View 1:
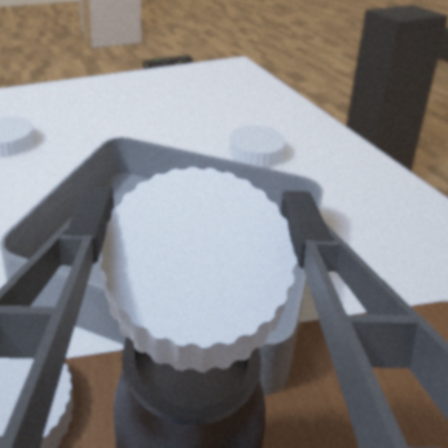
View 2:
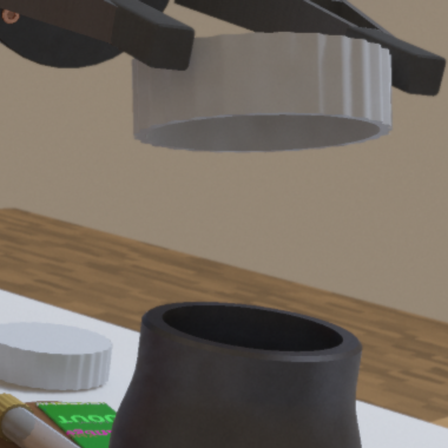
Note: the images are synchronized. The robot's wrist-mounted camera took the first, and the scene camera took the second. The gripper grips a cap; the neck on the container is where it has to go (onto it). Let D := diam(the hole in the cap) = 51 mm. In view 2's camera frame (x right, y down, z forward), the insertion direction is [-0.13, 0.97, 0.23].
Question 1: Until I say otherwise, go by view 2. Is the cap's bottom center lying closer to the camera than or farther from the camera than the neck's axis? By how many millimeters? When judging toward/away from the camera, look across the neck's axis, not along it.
Farther, 4 mm
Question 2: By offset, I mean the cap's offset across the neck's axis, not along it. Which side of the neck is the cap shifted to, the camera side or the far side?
The far side, 4 mm.
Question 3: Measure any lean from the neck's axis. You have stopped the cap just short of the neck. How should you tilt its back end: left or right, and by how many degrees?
Right, 9°
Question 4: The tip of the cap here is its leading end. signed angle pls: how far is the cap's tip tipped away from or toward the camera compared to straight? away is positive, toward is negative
-14°
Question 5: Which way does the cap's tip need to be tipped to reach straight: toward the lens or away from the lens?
Away from the lens, by 14°.
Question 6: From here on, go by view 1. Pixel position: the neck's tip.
(191, 350)
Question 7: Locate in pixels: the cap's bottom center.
(196, 271)
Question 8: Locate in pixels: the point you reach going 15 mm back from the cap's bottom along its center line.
(197, 245)
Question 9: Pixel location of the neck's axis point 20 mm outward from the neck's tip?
(192, 309)
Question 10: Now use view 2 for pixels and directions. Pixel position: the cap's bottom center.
(262, 134)
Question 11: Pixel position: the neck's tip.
(252, 327)
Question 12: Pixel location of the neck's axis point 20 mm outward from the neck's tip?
(264, 238)
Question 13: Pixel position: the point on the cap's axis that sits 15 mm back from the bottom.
(261, 65)
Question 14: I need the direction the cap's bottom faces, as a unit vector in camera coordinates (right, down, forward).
[0.03, 1.00, -0.01]
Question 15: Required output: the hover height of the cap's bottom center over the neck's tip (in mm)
42 mm
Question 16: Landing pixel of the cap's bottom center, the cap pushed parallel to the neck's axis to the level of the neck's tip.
(238, 321)
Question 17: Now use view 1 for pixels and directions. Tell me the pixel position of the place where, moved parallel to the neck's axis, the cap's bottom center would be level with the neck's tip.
(193, 364)
